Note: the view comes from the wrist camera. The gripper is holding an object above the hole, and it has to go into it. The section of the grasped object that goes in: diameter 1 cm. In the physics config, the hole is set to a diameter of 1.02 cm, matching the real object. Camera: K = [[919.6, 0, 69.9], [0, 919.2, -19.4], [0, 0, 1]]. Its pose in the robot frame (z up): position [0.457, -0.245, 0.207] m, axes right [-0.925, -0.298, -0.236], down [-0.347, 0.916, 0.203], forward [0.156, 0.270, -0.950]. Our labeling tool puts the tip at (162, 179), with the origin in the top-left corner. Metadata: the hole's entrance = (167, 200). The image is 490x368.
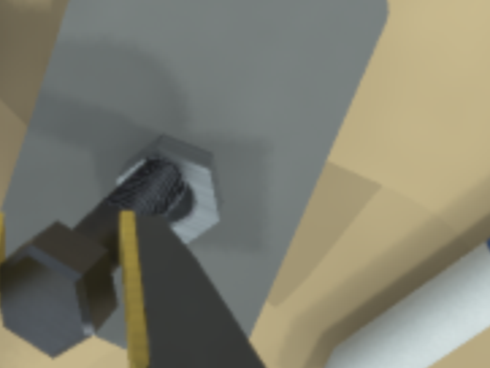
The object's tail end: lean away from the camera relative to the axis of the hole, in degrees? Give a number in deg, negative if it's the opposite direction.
4

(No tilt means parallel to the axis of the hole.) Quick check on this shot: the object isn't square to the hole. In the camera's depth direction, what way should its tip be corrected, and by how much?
Away from the camera, 4°

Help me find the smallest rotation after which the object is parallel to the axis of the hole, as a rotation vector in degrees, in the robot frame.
[4, -13, 0]

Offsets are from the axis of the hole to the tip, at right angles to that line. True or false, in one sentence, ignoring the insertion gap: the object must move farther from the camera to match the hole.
True, it must move farther from the camera.

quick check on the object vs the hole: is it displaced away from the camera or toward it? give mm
toward the camera, 5.7 mm

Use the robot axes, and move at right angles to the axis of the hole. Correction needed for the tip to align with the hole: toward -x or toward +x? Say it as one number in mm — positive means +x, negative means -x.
-2.3

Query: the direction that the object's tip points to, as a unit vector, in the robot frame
[-0.23, -0.08, -0.97]

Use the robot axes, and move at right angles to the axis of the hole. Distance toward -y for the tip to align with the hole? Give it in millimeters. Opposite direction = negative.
-5.6

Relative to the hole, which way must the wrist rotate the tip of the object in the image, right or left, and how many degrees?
Left, 13 degrees

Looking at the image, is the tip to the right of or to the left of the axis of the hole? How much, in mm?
Left, 2.1 mm
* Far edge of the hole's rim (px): (160, 222)
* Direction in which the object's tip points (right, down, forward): [0.46, -0.19, 0.87]
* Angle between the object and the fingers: 27°
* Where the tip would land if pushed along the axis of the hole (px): (166, 170)
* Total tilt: 14°
